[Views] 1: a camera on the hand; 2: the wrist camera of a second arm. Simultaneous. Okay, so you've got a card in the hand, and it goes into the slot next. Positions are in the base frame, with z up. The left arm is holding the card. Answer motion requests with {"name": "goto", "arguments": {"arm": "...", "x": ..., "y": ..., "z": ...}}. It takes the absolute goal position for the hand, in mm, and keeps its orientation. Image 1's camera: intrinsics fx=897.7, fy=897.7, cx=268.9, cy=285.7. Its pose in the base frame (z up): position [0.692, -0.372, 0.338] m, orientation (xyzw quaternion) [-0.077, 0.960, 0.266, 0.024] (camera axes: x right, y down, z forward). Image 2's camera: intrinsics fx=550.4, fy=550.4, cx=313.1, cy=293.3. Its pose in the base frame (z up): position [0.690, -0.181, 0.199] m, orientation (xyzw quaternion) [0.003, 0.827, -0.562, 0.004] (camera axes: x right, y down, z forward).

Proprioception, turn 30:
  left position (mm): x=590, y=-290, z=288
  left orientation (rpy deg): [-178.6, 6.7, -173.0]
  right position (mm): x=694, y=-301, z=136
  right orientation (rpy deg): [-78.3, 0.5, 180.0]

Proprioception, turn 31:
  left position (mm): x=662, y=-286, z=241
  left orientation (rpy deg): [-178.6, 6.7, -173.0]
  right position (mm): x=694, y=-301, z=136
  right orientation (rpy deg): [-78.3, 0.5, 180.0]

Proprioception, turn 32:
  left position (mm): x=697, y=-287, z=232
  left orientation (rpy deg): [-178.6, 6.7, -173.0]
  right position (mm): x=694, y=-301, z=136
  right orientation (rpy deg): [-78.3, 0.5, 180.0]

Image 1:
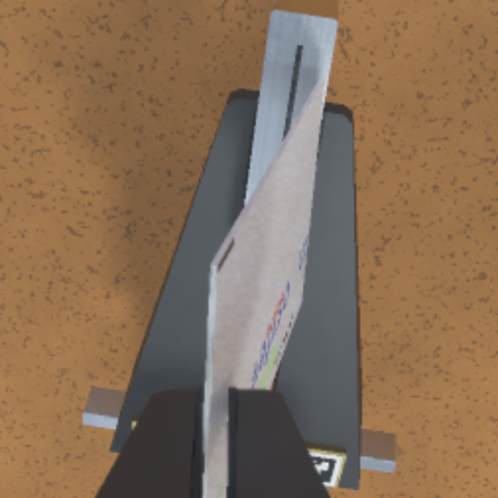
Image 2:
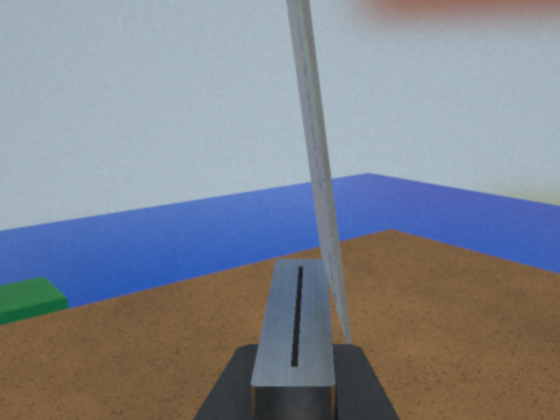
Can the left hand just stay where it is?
{"name": "goto", "arguments": {"arm": "left", "x": 697, "y": -287, "z": 232}}
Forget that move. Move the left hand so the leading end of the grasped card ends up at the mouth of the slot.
{"name": "goto", "arguments": {"arm": "left", "x": 705, "y": -291, "z": 226}}
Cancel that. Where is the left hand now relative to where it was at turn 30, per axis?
x=107, y=3, z=-56
